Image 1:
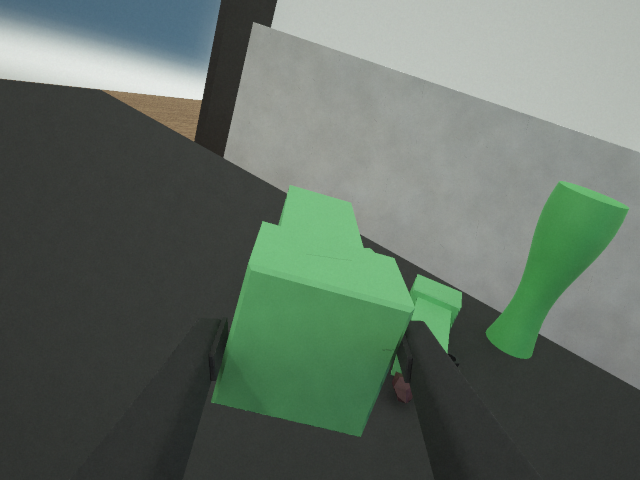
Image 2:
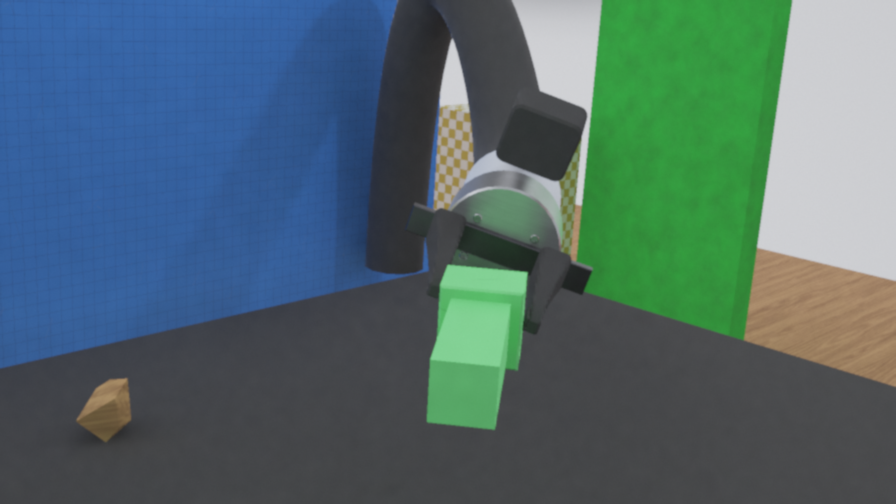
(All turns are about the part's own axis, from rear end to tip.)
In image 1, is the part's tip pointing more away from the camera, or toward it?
Away

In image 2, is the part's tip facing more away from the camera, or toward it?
Toward

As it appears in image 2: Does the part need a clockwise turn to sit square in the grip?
Yes

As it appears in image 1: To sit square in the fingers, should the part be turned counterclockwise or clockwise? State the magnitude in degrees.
Counterclockwise, 15.7 degrees

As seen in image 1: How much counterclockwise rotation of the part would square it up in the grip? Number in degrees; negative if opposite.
15.7

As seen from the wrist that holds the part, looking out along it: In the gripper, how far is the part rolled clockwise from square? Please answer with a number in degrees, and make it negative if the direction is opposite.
15.7
